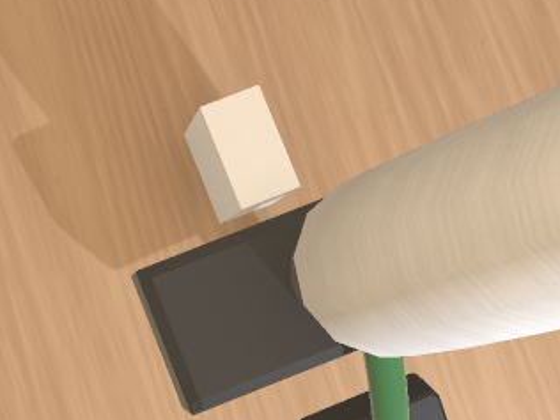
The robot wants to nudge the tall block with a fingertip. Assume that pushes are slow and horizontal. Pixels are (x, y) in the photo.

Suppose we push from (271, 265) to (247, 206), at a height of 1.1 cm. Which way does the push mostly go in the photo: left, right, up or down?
up

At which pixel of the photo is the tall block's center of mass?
(238, 158)

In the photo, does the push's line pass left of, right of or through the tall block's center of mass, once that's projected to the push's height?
Through it

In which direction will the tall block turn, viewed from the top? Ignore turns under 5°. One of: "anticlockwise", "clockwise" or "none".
none
